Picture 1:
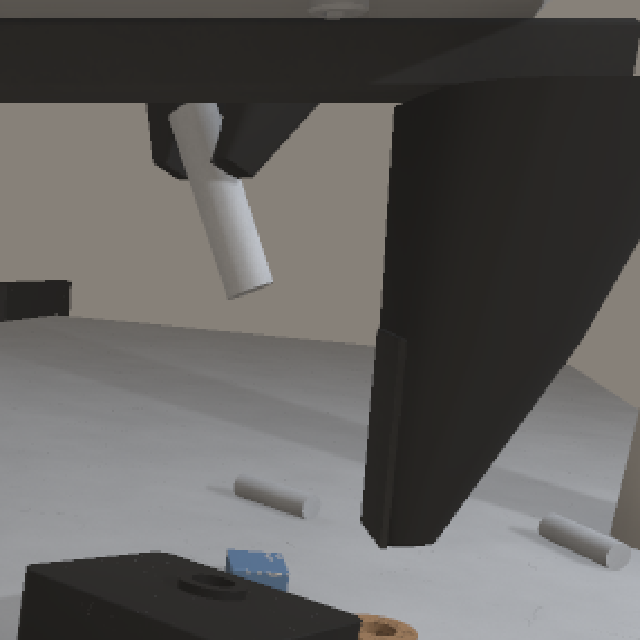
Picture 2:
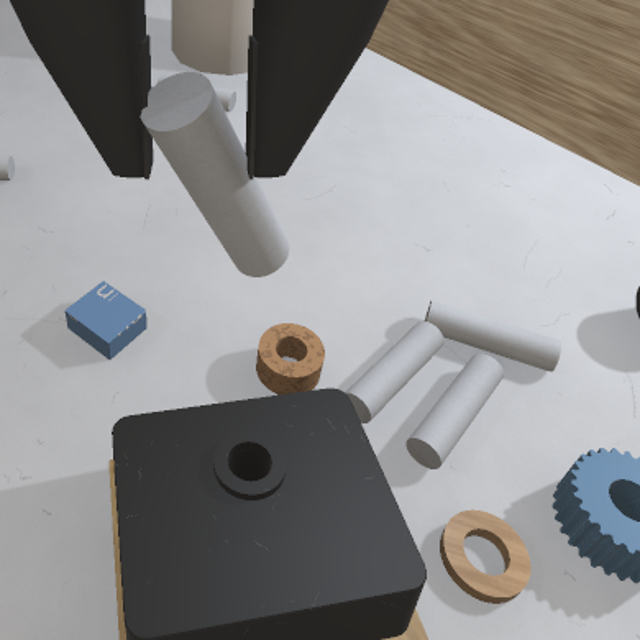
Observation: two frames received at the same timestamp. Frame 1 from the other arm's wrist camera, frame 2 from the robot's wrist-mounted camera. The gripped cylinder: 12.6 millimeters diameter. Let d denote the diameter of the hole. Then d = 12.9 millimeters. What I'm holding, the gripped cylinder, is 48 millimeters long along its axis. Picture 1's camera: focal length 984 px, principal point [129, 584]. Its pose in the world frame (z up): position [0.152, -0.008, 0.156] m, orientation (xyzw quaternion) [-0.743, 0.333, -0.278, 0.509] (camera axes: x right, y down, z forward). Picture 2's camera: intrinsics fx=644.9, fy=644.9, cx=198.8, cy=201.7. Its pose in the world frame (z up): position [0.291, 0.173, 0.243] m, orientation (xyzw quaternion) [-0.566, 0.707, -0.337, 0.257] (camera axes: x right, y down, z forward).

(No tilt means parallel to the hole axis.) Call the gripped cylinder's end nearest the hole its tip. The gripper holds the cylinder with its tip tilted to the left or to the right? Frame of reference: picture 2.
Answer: The tip is tilted to the right.
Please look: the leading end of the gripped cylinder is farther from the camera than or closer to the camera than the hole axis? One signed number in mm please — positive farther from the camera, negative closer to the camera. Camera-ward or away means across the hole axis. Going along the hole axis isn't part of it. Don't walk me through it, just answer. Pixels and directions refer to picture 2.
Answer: -4.1
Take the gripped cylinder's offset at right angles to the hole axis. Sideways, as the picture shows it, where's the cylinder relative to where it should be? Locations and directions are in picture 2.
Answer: Too far left
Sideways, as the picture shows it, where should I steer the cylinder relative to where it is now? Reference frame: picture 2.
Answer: Further right
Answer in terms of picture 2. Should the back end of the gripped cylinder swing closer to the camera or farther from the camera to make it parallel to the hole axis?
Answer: farther
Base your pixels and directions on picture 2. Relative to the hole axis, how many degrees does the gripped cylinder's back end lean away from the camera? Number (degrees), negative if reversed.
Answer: -22
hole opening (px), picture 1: [213, 580]
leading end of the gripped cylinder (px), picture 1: [250, 291]
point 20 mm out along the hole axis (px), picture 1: [225, 512]
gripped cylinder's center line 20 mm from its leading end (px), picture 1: [226, 216]
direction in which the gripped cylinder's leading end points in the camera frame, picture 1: [0.33, 0.93, 0.16]
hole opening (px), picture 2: [249, 460]
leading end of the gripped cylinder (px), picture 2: [260, 251]
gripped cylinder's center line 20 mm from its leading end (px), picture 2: [231, 199]
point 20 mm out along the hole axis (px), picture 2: [253, 415]
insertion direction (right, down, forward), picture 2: [0.00, 0.83, 0.55]
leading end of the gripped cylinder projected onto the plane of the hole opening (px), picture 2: [246, 473]
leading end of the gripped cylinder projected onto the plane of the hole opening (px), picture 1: [200, 580]
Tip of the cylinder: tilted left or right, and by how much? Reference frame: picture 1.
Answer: Right by 28°
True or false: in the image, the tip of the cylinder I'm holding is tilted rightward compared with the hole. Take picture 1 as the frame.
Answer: True
